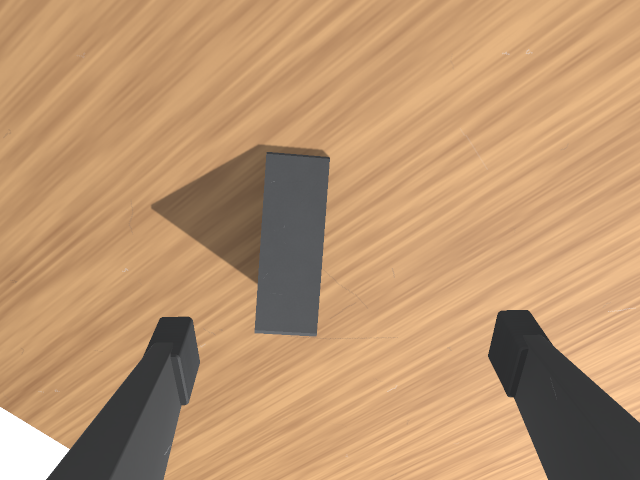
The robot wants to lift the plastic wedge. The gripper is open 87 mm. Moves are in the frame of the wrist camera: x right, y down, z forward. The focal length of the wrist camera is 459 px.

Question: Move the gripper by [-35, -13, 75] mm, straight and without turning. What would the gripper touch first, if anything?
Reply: Nothing

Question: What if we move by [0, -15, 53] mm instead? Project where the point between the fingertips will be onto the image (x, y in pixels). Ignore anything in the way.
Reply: [338, 272]

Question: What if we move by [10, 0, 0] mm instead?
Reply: [377, 337]
